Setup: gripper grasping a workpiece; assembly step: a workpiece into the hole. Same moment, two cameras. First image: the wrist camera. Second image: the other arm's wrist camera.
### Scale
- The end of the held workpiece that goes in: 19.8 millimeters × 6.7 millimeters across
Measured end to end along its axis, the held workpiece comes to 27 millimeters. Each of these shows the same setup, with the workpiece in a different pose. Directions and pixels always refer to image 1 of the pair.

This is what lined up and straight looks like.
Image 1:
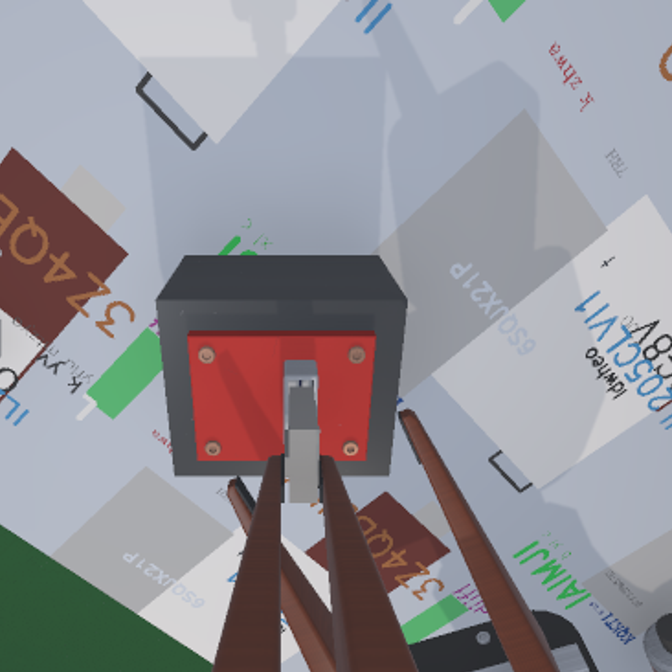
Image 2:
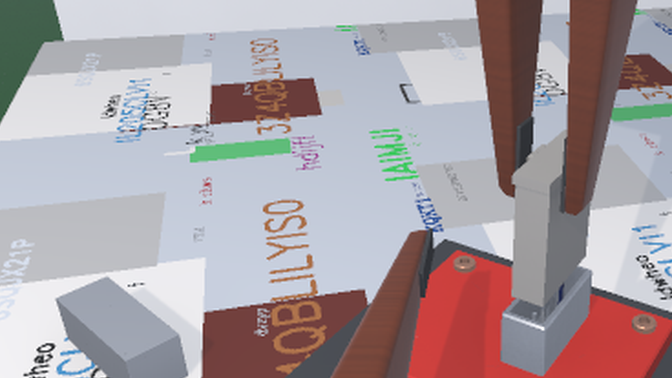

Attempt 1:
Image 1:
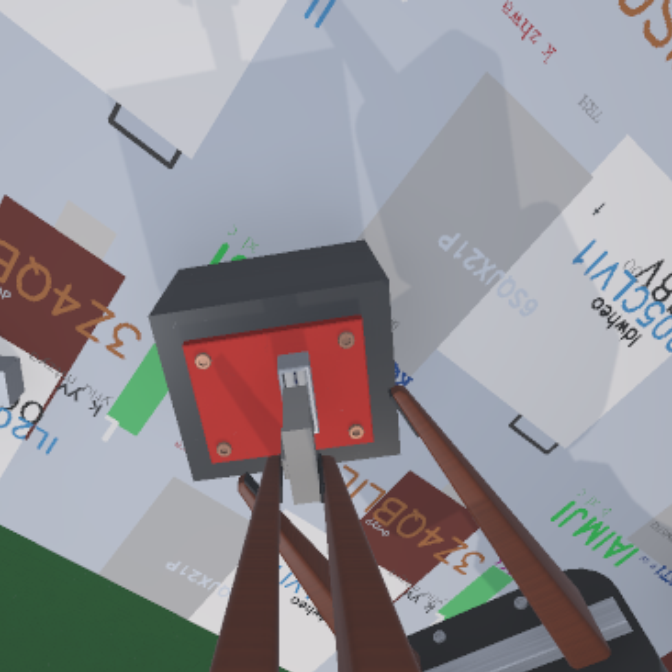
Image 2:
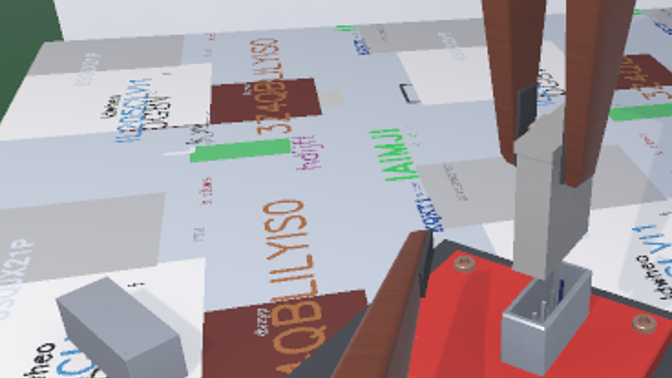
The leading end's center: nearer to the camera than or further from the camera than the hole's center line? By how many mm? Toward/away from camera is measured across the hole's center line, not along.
0.0 mm
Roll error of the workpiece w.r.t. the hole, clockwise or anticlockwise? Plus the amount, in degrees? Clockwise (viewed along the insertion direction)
0°
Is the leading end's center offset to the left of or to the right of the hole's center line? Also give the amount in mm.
0.0 mm
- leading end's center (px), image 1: (299, 417)
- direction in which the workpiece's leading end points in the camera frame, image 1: [0.00, -0.49, 0.87]
